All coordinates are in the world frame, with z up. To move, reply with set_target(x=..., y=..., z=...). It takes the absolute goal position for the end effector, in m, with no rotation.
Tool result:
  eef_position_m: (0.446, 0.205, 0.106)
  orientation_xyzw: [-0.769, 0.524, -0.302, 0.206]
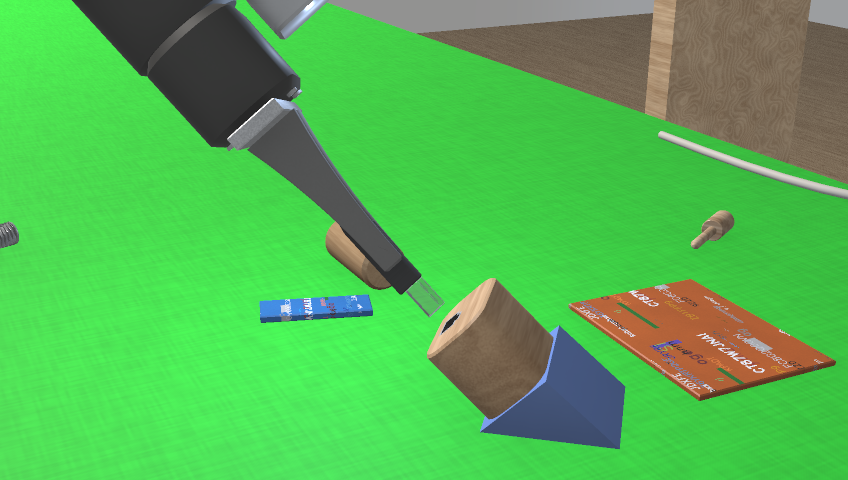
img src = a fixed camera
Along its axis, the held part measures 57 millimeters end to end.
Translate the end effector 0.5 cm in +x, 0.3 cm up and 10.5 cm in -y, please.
set_target(x=0.451, y=0.100, z=0.109)
